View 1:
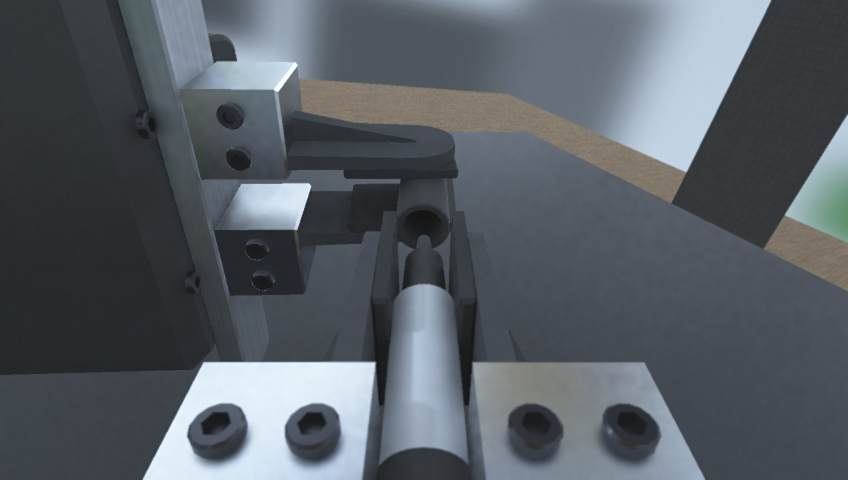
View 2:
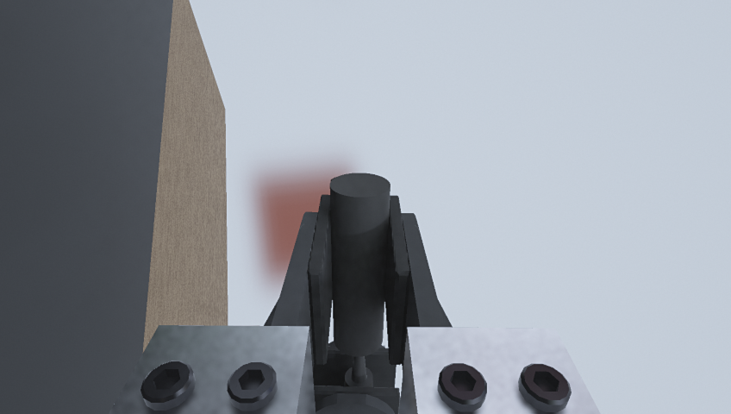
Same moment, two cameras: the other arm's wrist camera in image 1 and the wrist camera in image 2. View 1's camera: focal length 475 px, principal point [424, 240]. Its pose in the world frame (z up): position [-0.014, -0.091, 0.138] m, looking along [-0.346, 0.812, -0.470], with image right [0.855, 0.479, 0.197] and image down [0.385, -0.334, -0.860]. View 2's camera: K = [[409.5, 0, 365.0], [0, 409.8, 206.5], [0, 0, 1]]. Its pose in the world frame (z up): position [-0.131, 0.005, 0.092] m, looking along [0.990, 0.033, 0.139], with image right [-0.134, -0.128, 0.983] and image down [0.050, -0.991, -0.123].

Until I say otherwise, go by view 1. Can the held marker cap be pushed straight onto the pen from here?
Yes. It's lined up and straight, so push it straight on.
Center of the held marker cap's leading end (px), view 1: [422, 228]
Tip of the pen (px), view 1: [424, 239]
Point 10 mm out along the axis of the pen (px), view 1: [424, 212]
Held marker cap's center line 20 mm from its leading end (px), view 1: [423, 181]
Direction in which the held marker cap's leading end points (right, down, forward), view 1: [-0.01, 0.54, -0.84]
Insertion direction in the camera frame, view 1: [0.00, 0.54, -0.84]
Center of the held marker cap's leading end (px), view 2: [358, 338]
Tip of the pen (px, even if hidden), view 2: [359, 353]
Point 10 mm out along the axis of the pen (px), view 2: [359, 316]
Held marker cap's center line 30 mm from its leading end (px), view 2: [359, 208]
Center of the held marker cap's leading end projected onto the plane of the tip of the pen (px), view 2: [357, 353]
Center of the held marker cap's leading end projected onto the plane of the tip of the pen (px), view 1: [422, 240]
